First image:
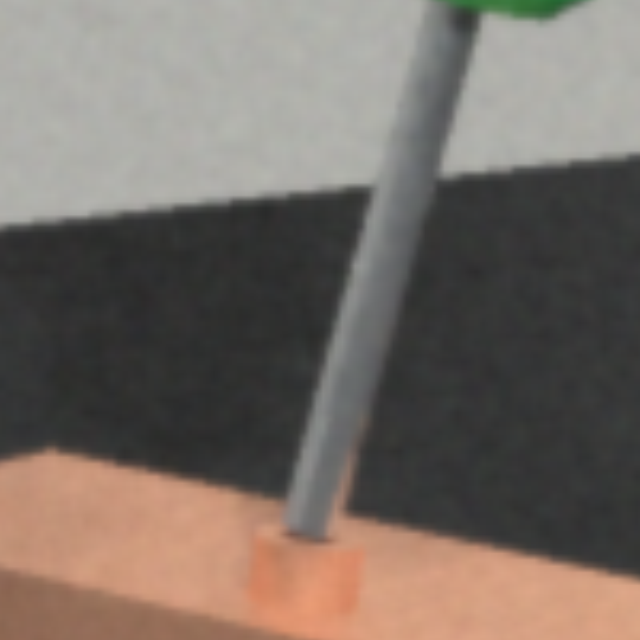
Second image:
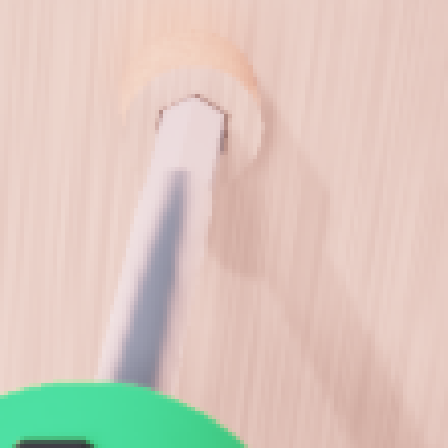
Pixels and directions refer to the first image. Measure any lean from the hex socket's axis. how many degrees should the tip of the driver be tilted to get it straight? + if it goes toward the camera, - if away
+2°
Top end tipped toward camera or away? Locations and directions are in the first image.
toward
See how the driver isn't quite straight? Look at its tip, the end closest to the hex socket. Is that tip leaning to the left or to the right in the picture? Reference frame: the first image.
Left
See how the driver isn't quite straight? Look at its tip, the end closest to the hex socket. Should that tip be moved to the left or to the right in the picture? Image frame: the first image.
Right
